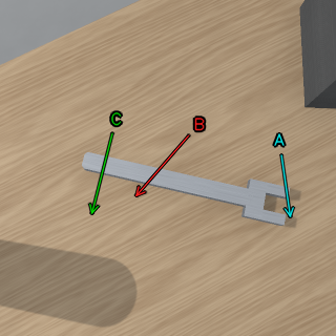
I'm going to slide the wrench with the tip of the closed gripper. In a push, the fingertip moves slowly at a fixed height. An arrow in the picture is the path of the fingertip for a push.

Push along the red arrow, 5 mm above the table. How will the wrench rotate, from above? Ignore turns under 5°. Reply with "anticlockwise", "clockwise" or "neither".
anticlockwise
